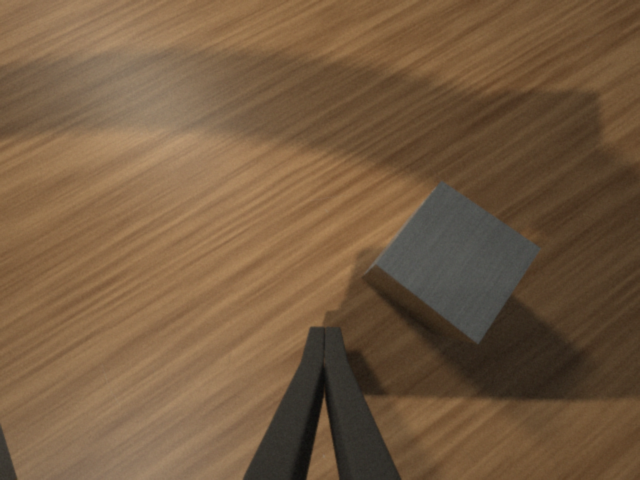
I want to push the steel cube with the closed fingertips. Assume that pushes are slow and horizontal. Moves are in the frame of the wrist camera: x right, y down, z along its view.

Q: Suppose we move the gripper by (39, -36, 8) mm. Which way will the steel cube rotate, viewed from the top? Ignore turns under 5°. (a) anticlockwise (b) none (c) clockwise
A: c
